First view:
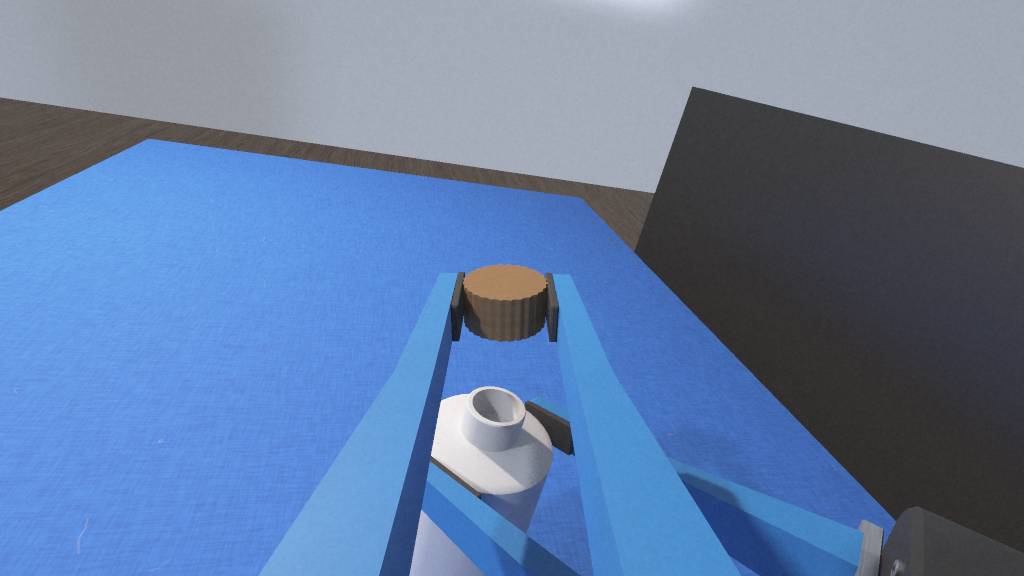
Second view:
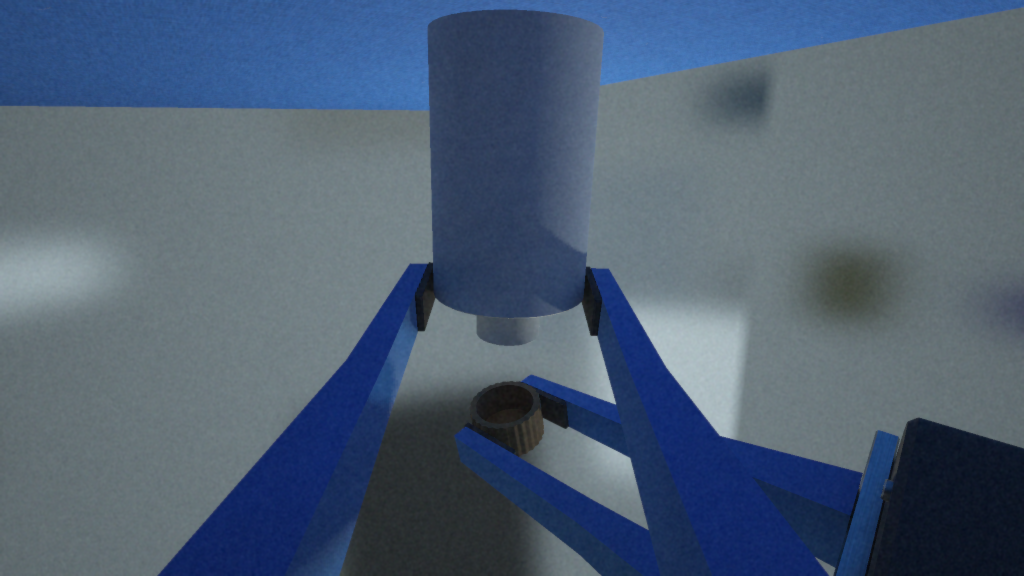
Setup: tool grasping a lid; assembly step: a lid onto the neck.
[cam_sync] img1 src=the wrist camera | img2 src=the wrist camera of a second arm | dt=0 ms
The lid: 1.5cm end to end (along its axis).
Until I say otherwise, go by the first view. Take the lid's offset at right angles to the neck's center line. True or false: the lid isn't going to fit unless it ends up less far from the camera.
True
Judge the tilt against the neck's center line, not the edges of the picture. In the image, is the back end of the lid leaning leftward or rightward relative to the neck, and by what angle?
Leftward, 12.3°
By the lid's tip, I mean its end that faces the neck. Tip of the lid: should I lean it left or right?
Left.
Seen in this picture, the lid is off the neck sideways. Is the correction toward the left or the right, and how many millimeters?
Toward the right, 5.2 mm
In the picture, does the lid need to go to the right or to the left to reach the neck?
It needs to go to the right.
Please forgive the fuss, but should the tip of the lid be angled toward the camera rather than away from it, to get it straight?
Yes
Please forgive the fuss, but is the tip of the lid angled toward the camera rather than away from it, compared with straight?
No
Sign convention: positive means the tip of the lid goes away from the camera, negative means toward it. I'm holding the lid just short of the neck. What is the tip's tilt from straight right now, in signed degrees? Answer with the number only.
3.0
